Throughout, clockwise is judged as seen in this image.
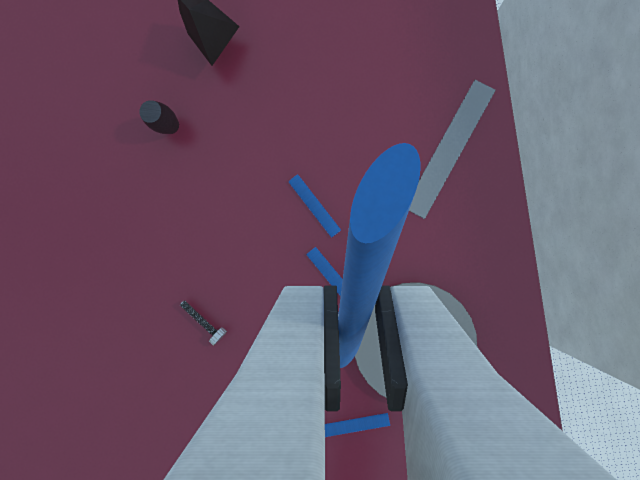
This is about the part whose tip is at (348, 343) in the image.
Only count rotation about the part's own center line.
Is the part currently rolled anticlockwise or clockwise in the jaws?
clockwise
